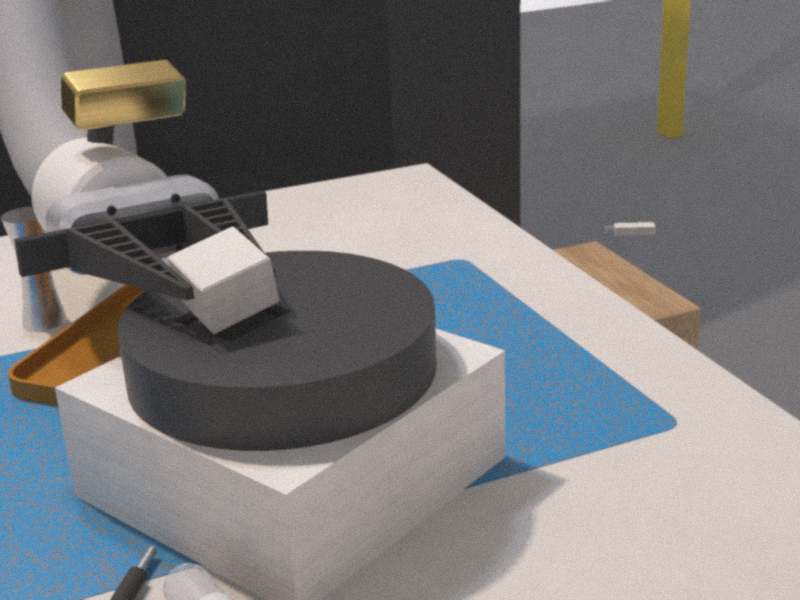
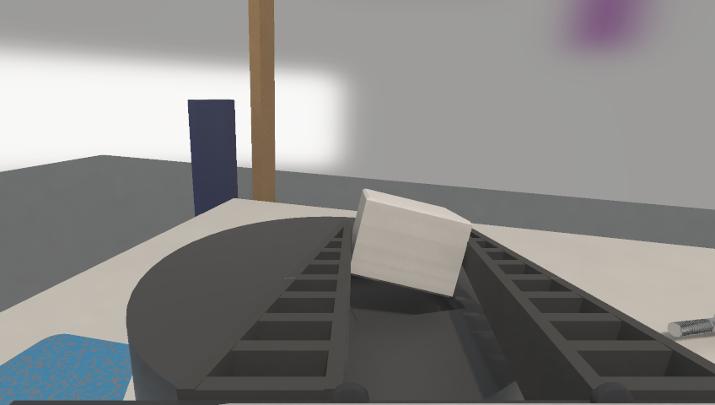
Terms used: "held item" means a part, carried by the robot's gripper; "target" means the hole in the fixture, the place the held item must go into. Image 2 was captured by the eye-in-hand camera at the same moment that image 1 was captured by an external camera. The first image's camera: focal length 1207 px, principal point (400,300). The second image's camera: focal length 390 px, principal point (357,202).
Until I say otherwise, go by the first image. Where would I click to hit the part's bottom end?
(229,301)
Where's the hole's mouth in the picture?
(232,315)
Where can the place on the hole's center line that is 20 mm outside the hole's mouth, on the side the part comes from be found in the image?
(228,275)
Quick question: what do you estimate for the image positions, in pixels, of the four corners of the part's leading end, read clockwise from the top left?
(182,300), (243,270), (277,302), (214,333)
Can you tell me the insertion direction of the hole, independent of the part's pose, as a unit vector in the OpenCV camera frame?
[0.04, 0.91, 0.42]
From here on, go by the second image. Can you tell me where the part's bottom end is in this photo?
(393,271)
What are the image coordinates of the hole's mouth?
(391,286)
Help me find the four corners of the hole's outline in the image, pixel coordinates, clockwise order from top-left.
(334,270), (414,263), (457,305), (360,317)
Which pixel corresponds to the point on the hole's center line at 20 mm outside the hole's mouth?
(395,235)
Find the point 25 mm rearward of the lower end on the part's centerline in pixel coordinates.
(411,203)
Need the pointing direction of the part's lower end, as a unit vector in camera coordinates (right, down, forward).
[-0.24, 0.97, 0.11]
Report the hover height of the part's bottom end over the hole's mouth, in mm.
6.6 mm
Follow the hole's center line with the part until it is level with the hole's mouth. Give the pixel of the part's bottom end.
(392,288)
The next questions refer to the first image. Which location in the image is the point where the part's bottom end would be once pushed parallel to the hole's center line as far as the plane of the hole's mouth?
(230,314)
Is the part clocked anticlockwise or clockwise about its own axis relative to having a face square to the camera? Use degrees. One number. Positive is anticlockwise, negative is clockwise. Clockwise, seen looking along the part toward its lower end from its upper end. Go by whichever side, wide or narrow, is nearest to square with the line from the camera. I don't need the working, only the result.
+20
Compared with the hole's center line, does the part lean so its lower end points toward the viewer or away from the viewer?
away
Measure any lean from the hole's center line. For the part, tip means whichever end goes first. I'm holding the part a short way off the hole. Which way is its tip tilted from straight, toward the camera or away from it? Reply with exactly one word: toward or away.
away
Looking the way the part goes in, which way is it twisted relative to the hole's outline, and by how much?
Clockwise, 17°
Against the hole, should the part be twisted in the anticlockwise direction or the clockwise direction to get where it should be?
anticlockwise
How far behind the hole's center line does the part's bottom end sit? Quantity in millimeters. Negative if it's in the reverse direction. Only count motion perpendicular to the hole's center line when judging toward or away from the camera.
+0.8
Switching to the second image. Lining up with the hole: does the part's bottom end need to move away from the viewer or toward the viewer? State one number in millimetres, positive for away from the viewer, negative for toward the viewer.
+1.0
